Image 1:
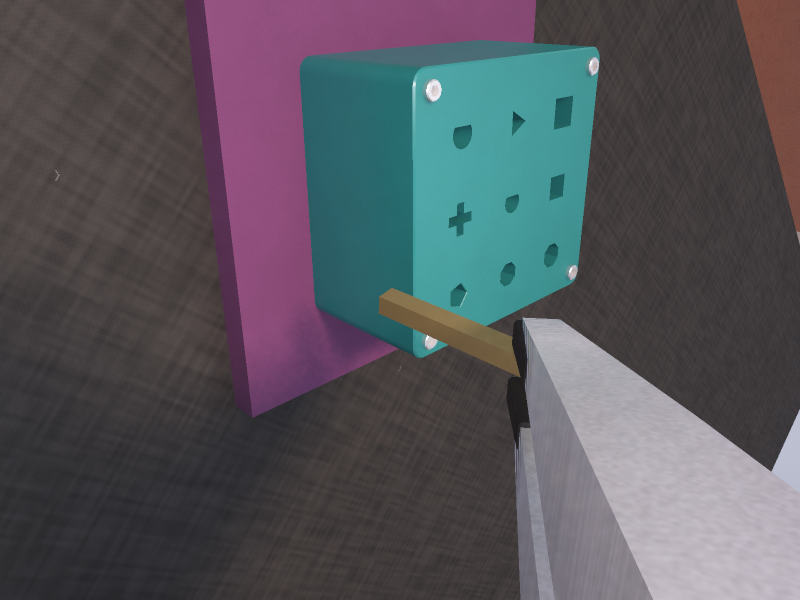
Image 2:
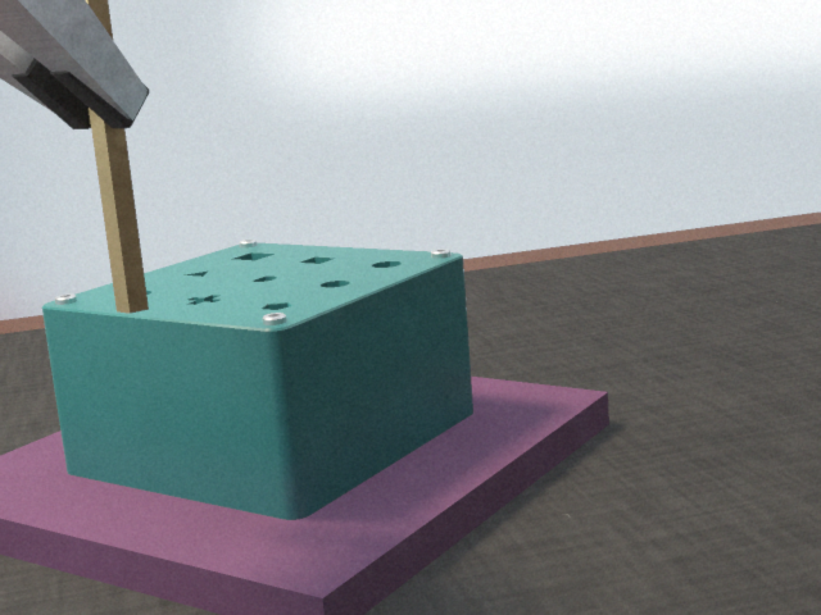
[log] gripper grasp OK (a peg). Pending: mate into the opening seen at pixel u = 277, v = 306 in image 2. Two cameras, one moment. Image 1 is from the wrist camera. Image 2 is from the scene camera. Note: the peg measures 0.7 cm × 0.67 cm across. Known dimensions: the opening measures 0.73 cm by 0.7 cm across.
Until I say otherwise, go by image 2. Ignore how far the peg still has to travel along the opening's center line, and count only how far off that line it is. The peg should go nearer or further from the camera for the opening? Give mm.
Further, 16.7 mm.
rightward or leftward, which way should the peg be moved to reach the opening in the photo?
rightward
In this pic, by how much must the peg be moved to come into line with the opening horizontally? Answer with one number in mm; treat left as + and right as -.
-31.7 mm
